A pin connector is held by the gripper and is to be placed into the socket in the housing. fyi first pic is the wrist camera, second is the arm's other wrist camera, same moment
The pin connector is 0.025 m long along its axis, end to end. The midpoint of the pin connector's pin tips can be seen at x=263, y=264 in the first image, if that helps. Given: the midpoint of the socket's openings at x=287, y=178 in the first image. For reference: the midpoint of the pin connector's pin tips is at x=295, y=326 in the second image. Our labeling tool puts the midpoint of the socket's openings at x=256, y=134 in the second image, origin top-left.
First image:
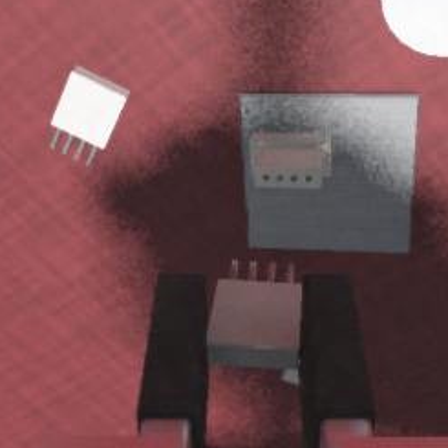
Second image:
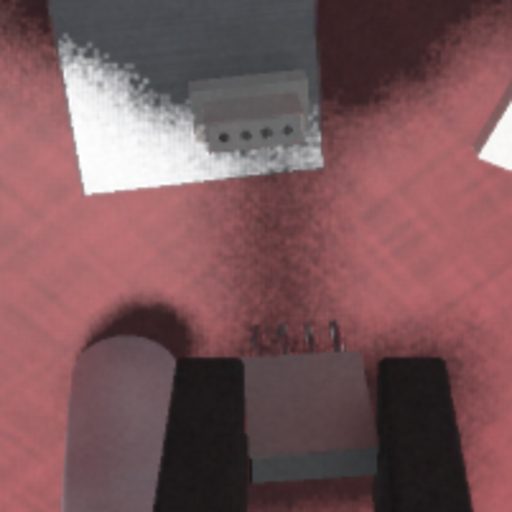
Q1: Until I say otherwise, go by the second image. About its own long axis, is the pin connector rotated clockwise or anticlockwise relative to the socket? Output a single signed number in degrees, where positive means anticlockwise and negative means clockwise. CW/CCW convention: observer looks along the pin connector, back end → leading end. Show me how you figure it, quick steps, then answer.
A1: Across its leading end, its midline runs from x=251, y=328 to x=338, y=323
Matched to the socket, that would run from x=252, y=330 to x=338, y=321
So it's rolled about 3° clockwise
=> -3

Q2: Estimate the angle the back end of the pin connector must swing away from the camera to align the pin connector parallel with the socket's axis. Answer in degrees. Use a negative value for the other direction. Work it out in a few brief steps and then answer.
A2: Leading end at x=295, y=326
20 mm back along its center line: x=310, y=433
If it were straight, that would be at x=316, y=425
The difference has a component of 6.6 px further from the camera
At about 6.32 px/mm, that's 6.6 / 6.32 = 1.0 mm
Its back end leans asin(1.0 / 20) = 3° that way, so its leading end points nearer to the camera
=> -3

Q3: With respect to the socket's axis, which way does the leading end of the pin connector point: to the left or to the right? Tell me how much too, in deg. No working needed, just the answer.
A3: 3° right

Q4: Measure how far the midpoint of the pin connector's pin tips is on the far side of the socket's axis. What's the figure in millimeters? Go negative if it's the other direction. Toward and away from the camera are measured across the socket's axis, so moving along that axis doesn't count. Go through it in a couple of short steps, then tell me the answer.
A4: The second image: leading end at x=295, y=326, socket at x=256, y=134
The first image: leading end at x=263, y=264, socket at x=287, y=178
Let g be the gap along the axis, d the offset away from the second image's camera, and s the offset to the right in the second image
s ≈ -0.3 mm
In the second image it looks 26.4 mm out along the axis: 0.45 g + 0.89 d = 26.4
In the first image it looks 16.7 mm out along the axis: 0.55 g - 0.81 d + 0.23 s = 16.7
Solving: g = 42.5 mm, d = 8.2 mm
=> 8.2
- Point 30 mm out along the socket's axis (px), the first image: x=274, y=256
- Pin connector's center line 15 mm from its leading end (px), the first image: x=256, y=316
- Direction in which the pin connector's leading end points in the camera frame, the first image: [0.09, -0.46, 0.88]
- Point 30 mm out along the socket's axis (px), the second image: x=276, y=227
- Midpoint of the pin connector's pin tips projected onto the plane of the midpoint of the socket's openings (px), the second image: x=263, y=176
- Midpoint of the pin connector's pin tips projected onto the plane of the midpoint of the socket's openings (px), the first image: x=283, y=149
